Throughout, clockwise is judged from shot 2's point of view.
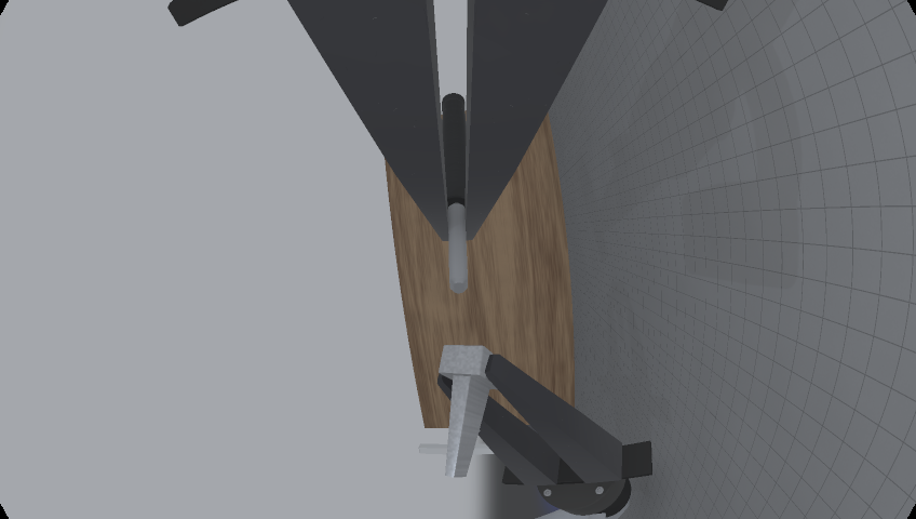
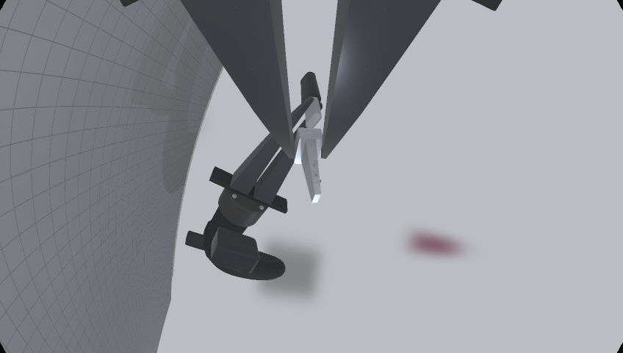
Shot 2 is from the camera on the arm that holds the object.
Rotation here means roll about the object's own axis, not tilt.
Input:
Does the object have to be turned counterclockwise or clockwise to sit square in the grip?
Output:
counterclockwise

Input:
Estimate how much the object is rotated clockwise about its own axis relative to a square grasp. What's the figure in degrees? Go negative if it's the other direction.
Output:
10
